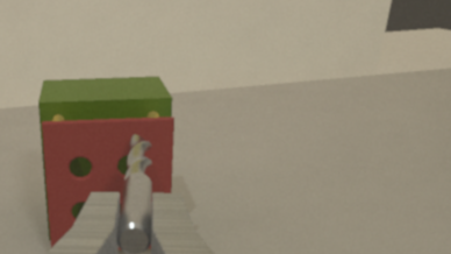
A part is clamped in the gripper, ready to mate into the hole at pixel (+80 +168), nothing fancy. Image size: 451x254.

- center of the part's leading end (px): (140, 142)
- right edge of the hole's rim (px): (91, 166)
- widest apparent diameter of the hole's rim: 23 px
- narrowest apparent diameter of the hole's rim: 22 px
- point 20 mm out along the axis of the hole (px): (81, 188)
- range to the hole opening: 22.1 cm
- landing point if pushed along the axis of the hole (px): (139, 138)
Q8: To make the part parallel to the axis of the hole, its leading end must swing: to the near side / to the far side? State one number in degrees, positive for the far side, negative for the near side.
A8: -4.3
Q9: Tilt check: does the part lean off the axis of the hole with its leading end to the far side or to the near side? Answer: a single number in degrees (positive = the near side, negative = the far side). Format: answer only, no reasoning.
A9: -4.3
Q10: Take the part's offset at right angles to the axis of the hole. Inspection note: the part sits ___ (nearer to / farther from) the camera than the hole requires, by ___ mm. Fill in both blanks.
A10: Nearer to, 8.1 mm
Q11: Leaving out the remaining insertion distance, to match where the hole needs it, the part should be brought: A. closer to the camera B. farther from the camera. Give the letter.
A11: B
